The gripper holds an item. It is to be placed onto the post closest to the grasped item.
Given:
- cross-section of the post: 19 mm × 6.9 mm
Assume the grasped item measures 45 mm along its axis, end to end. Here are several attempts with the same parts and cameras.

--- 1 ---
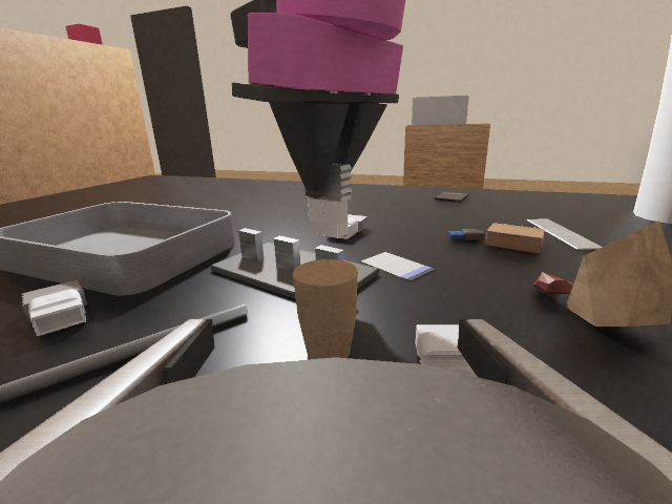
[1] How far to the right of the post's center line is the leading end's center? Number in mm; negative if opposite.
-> 0

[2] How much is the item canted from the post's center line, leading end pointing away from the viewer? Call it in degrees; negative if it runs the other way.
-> 0

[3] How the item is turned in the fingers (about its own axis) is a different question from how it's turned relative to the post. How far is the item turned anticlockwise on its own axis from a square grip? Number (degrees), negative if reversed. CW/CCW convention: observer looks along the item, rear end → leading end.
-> 0

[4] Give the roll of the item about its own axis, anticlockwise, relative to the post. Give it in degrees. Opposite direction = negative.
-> 0

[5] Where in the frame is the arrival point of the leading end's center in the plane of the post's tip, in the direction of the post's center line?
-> (329, 248)

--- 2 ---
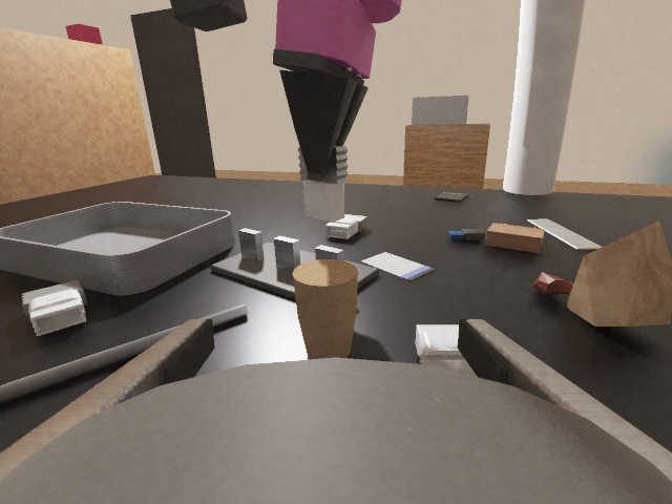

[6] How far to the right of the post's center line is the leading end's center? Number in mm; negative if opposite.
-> -2

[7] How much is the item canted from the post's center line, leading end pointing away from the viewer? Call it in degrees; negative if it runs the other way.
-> 0

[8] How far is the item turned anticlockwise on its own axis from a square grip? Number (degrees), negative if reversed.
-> -25

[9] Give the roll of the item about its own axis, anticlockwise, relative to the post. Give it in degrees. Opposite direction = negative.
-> -2

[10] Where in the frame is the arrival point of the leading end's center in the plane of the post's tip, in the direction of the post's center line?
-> (326, 249)

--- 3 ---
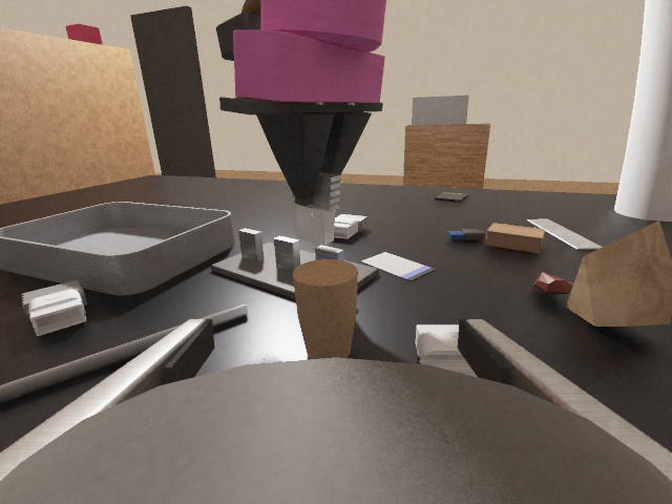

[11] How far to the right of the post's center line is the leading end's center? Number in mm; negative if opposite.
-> -10

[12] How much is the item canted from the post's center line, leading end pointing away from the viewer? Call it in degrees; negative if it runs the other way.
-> 3

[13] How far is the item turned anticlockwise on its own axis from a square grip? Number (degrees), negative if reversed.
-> 0

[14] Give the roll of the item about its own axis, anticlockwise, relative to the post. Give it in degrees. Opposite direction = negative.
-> 2

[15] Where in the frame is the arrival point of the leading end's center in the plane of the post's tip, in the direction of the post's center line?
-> (315, 246)

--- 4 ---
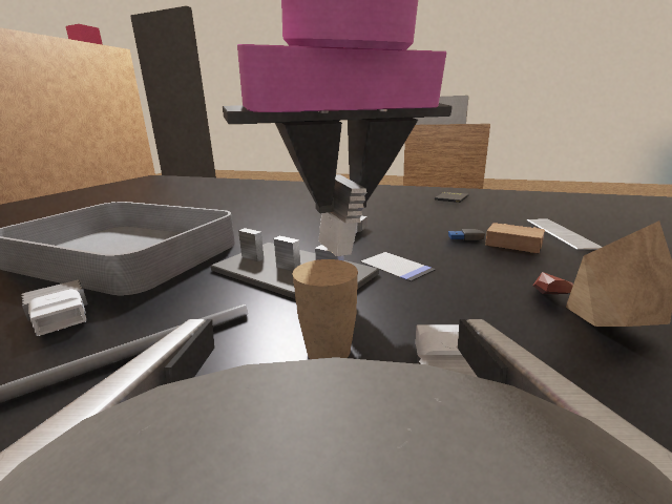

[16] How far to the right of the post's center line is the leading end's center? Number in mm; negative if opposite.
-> 4

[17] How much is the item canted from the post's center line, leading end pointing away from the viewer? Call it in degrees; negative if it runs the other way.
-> 5

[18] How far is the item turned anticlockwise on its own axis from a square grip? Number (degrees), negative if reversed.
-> 10

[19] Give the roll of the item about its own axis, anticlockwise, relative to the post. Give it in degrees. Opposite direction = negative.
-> -23

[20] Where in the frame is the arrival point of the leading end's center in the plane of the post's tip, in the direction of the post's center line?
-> (334, 251)

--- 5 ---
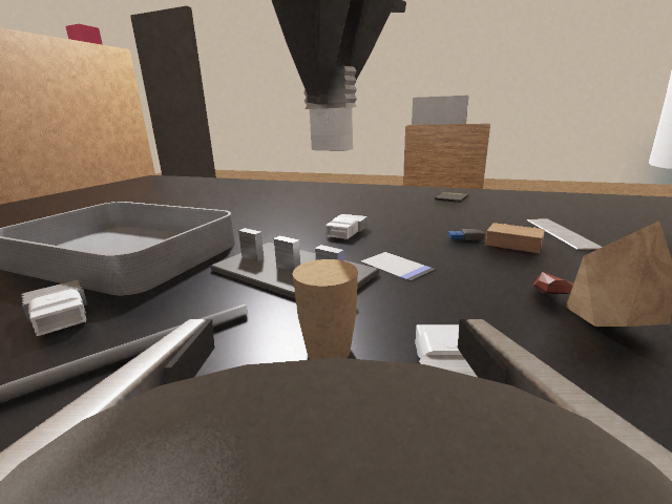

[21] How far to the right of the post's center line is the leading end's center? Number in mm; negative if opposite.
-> 4

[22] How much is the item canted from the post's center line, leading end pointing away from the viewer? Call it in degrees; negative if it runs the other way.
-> 1

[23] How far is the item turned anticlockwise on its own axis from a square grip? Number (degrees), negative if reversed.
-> 0

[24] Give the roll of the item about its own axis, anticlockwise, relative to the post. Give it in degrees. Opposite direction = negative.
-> 0

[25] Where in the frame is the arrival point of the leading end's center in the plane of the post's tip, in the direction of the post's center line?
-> (335, 247)
